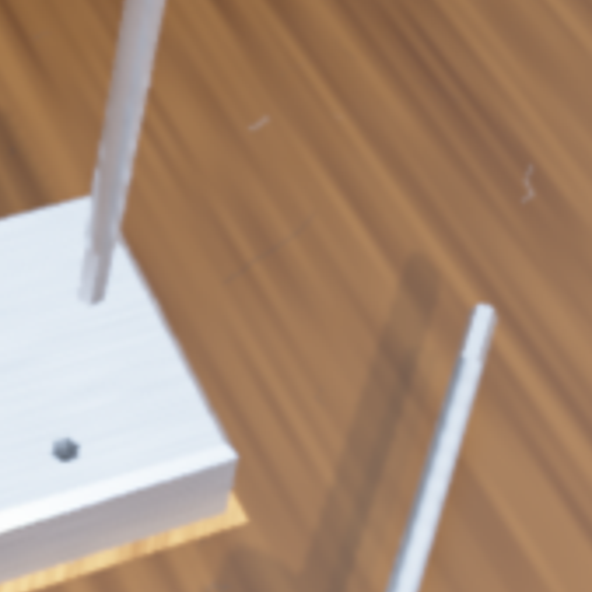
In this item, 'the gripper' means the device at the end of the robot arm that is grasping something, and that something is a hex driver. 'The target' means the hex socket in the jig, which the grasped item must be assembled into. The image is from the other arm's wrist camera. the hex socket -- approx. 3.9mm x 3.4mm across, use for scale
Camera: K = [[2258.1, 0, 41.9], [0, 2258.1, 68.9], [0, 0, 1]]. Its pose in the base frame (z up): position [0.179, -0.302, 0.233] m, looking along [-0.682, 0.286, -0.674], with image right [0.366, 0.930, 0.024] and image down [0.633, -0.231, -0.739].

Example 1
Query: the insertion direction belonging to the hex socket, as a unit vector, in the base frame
[-0.08, 0.00, -1.00]
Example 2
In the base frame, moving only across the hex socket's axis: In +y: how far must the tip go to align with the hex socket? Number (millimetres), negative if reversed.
+0.3
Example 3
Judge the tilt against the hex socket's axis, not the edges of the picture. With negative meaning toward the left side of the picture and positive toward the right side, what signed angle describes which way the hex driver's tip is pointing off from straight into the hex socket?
-2°
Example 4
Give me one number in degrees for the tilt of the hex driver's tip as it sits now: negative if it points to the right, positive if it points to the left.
+2°
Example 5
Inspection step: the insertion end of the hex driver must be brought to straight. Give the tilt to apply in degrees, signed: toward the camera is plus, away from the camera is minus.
4°
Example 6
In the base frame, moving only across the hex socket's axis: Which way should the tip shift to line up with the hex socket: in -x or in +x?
-x
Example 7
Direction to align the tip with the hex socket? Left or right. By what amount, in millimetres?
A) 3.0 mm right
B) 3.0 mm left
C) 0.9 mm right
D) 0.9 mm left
D
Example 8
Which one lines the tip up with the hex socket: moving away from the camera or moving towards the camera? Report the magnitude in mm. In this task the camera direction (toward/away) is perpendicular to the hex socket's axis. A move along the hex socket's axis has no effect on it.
away, 2.4 mm
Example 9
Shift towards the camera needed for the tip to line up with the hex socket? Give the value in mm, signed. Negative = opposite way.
-2.4
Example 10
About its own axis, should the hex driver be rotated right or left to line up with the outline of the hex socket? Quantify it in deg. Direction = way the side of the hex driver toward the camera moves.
Hard to tell from this view: somewhere between 23 degrees left and 10 degrees right. A closer look or another angle would help.
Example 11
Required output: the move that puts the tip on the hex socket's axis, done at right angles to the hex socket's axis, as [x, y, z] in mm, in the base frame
[-2.6, 0.3, 0.2]
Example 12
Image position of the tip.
(90, 293)
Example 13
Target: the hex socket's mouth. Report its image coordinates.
(65, 450)
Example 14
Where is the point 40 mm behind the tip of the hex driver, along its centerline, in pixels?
(133, 62)
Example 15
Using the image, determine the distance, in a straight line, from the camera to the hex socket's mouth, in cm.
27.8 cm
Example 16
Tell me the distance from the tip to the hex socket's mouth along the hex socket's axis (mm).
34.2 mm
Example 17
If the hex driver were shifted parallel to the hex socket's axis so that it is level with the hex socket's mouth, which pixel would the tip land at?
(71, 467)
